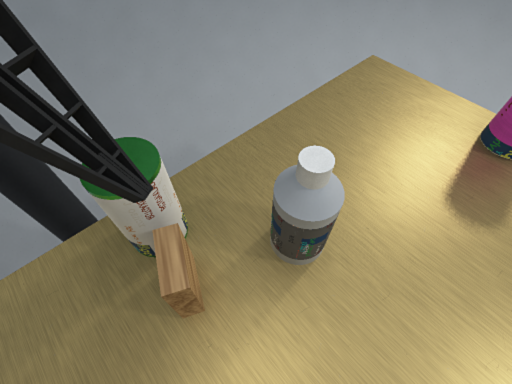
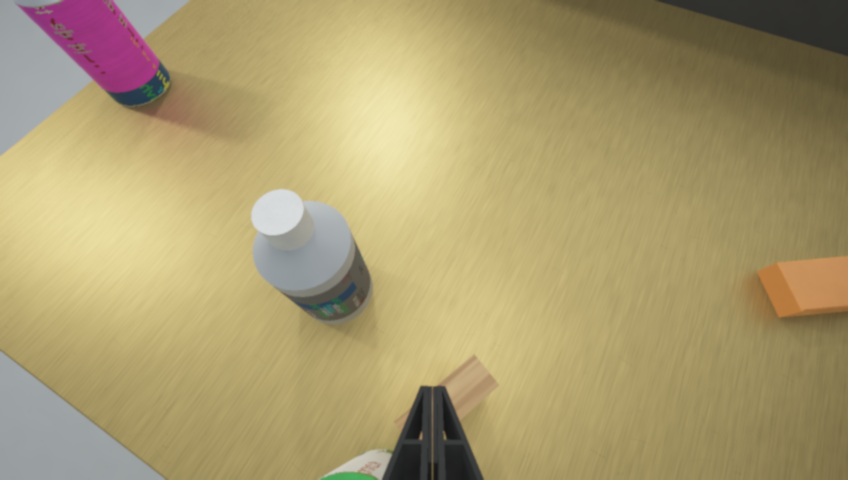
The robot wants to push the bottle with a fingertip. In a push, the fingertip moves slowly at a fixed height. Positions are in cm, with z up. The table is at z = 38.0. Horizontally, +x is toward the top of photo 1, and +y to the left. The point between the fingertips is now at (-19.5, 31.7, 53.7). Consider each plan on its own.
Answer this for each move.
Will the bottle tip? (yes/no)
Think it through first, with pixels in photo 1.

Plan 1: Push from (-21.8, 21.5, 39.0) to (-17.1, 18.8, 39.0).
Center of mass: (303, 213)
Path: (288, 296) to (309, 252)
The push is 1.0 cm up, and the edge of the base is 3.1 cm past the center of mass.
Tipping takes table friction over about 3.1, and most tables have less.
Answer: no

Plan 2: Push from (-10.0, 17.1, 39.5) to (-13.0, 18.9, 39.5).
Center of mass: (303, 213)
Path: (318, 196) to (305, 218)
The push is 1.5 cm up, and the edge of the base is 3.1 cm past the center of mass.
Tipping takes table friction over about 2.1, and most tables have less.
Answer: no
